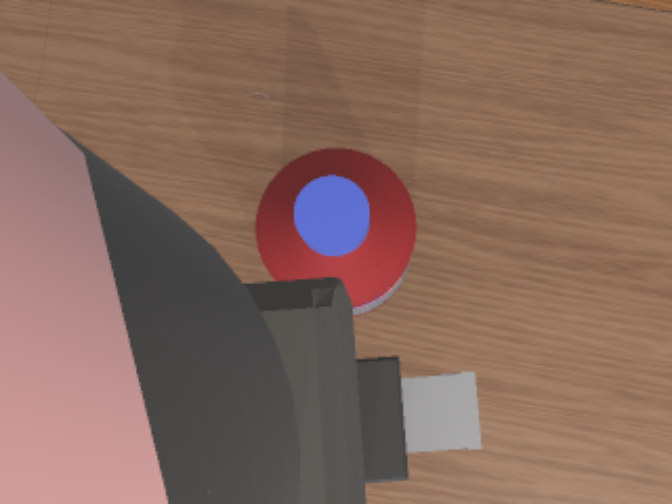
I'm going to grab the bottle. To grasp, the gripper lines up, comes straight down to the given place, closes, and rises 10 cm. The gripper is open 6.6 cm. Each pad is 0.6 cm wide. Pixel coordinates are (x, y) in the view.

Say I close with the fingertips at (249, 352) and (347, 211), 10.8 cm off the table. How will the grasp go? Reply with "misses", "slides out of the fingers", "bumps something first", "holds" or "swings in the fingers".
bumps something first
